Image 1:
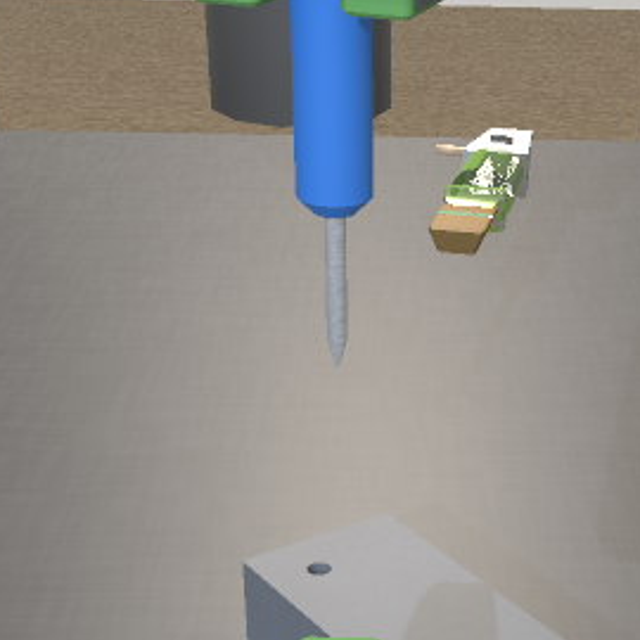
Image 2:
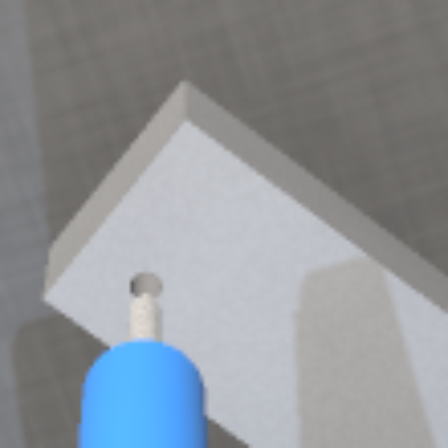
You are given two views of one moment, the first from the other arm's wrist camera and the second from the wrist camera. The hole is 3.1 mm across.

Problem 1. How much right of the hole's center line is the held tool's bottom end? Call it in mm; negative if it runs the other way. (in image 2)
-0.1

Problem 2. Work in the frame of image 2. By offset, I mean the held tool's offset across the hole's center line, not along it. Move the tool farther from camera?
Yes

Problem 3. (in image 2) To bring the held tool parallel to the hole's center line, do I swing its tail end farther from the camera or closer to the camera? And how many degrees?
0°
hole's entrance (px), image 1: x=319, y=568
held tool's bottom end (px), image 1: x=337, y=366
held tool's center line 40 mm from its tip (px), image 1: x=331, y=34
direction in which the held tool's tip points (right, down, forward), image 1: [-0.03, 0.86, 0.51]
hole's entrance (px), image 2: x=146, y=286
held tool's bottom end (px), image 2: x=145, y=294
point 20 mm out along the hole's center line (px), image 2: x=145, y=365
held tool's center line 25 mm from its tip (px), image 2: x=143, y=414
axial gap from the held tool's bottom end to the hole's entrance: 24.8 mm
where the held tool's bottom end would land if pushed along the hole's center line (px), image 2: x=146, y=204
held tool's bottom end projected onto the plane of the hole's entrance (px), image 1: x=341, y=537

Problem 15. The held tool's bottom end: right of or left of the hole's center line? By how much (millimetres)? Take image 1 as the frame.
right, 3.0 mm
